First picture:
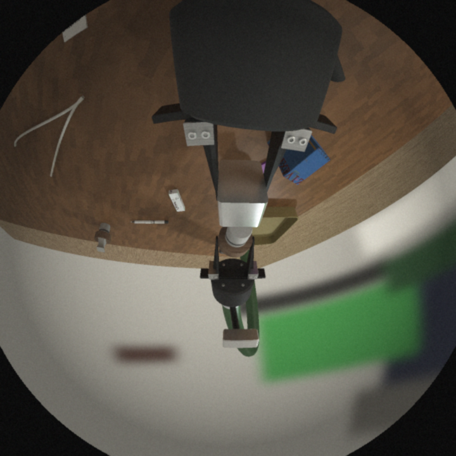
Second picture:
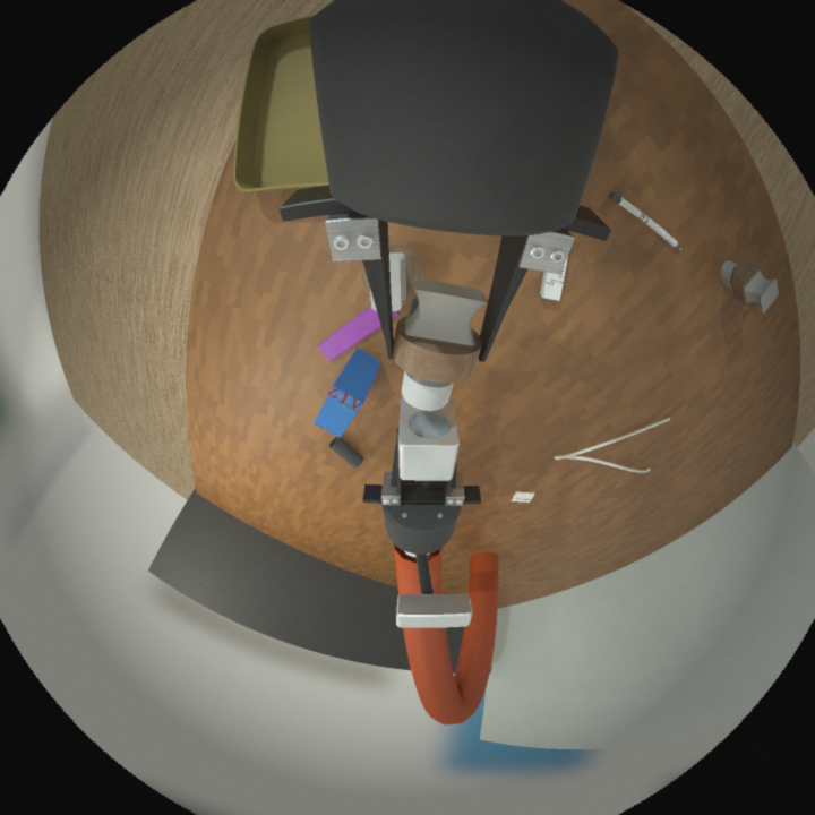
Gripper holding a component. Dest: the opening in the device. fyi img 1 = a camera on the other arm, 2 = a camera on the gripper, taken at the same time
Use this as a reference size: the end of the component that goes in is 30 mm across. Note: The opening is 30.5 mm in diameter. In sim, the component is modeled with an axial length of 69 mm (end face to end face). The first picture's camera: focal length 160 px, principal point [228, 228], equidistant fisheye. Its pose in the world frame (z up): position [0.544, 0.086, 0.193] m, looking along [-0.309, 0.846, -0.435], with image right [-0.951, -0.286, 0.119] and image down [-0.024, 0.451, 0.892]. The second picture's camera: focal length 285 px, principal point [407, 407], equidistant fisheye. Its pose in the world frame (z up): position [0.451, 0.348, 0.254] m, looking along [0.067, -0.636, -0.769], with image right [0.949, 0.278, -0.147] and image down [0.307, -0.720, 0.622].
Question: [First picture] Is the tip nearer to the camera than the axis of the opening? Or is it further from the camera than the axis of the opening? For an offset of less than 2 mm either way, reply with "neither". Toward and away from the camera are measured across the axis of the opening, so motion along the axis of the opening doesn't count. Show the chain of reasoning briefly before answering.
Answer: The first picture: tip at [240, 227], opening at [238, 209]
The second picture: tip at [424, 395], opening at [429, 423]
Let g be the gap along the axis, d the offset away from the first picture's camera, and s the offset to the right in the first picture
s ≈ 5.7 mm
In the first picture it looks 21.0 mm out along the axis: 0.57 g - 0.82 d + 0.02 s = 21.0
In the second picture it looks 17.3 mm out along the axis: 0.72 g + 0.67 d - 0.17 s = 17.3
Solving: g = 29.8 mm, d = -4.8 mm
Answer: nearer
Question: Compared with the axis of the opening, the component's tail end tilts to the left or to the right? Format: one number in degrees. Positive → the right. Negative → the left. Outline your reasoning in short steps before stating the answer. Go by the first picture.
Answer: Tip at [240, 227]
50 mm back along its center line: [233, 243]
If it were straight, that would be at [237, 243]
The difference has a component of 4.7 px to the left
At about 0.67 px/mm, that's 4.7 / 0.67 = 7.0 mm
Its tail end leans asin(7.0 / 50) = 8° that way, so its tip points to the right
Answer: -8
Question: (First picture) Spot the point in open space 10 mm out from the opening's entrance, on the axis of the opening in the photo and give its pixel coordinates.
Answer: [237, 214]
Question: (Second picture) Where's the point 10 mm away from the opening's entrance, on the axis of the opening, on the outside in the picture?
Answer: [430, 412]
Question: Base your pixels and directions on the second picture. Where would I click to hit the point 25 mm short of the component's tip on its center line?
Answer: [432, 361]
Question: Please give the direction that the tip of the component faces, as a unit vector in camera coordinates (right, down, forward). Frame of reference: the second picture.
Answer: [-0.15, 0.74, 0.66]
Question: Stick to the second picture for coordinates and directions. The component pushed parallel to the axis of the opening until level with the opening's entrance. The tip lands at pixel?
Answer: [423, 428]
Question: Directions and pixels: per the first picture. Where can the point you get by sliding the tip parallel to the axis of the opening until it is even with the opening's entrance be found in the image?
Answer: [242, 213]
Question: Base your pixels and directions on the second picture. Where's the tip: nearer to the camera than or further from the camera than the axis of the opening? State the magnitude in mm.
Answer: 5.8 mm nearer
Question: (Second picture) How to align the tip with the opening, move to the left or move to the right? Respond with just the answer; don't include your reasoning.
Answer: right
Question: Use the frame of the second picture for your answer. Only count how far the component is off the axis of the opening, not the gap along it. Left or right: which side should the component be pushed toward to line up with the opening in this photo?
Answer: right
